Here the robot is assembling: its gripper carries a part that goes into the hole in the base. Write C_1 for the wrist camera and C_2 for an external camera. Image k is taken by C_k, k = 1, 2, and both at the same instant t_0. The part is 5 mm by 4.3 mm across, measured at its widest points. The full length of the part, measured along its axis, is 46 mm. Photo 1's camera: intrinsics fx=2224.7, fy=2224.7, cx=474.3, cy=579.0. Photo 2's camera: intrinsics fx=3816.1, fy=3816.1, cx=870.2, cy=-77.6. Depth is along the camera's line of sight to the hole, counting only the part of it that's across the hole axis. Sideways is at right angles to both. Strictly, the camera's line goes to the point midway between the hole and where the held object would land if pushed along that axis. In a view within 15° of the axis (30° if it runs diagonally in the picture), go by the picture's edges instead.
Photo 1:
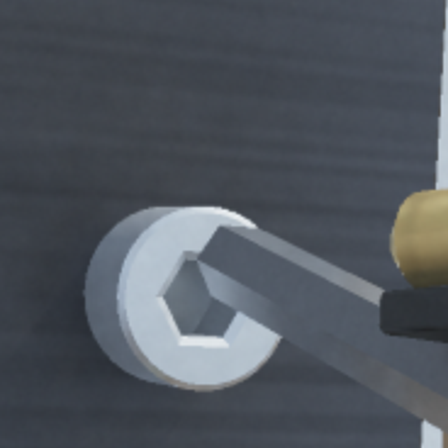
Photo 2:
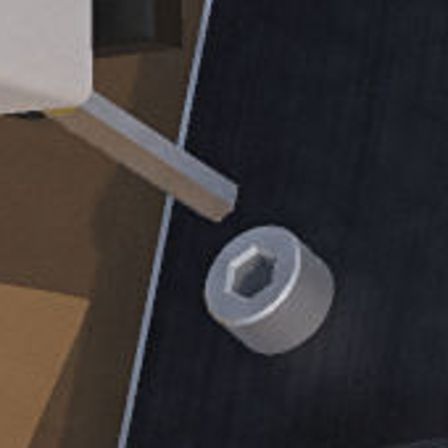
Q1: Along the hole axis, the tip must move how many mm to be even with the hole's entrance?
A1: 10.0 mm

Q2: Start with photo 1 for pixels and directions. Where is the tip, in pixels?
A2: (232, 260)

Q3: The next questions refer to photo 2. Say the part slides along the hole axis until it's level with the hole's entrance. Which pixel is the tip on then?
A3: (274, 249)

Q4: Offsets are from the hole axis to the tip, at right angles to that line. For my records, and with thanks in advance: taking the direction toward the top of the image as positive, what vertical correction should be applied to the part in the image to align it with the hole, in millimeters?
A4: -3.5 mm

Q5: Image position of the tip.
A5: (222, 203)

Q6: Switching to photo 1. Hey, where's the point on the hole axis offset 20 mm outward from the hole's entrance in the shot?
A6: (335, 312)

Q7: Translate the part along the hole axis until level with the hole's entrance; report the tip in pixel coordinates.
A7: (173, 257)

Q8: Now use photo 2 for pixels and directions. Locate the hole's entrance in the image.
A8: (250, 273)

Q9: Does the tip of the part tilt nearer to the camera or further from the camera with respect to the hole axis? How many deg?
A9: Nearer, 7°

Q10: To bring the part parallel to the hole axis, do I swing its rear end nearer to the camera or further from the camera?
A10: Nearer

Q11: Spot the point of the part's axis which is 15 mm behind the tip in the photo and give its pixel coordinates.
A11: (121, 136)

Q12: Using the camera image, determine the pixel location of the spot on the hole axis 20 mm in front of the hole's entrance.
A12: (144, 179)

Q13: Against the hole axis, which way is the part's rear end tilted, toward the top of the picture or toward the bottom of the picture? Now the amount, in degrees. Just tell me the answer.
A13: Down, 7°

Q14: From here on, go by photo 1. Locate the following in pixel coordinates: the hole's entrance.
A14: (207, 299)

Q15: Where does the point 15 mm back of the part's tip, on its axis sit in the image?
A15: (333, 315)

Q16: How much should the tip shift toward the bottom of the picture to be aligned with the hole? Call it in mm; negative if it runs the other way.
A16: +2.5
